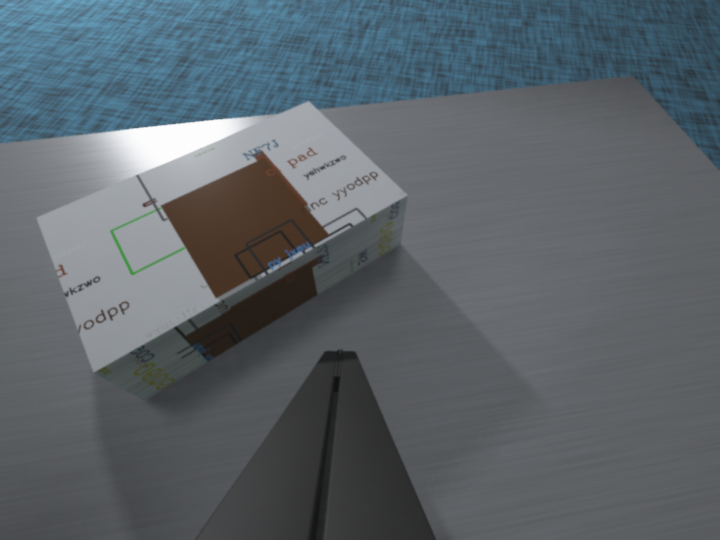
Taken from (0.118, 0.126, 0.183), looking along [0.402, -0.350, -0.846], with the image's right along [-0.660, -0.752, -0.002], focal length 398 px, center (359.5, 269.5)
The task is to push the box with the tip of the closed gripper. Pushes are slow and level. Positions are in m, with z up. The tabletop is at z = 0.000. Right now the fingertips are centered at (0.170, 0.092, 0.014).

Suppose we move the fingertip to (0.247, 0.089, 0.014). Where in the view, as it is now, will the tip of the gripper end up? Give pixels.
(249, 246)

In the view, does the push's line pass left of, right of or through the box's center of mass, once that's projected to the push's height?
Through it

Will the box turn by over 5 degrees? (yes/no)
no
